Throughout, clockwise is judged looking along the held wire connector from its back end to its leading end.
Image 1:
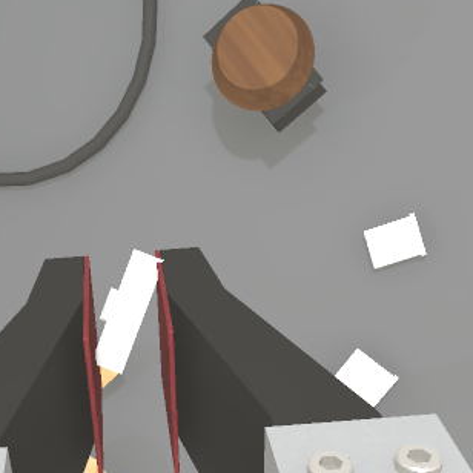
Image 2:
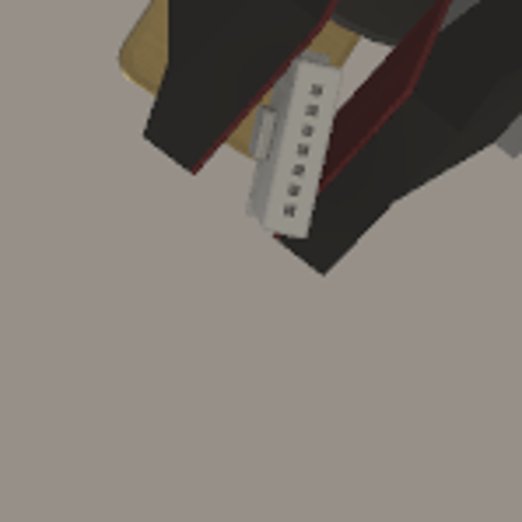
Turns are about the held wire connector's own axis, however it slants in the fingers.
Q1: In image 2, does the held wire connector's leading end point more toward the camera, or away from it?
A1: toward
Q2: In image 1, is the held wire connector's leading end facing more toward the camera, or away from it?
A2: away
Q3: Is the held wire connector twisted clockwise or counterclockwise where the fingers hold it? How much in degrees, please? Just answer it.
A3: clockwise, 25.3 deg
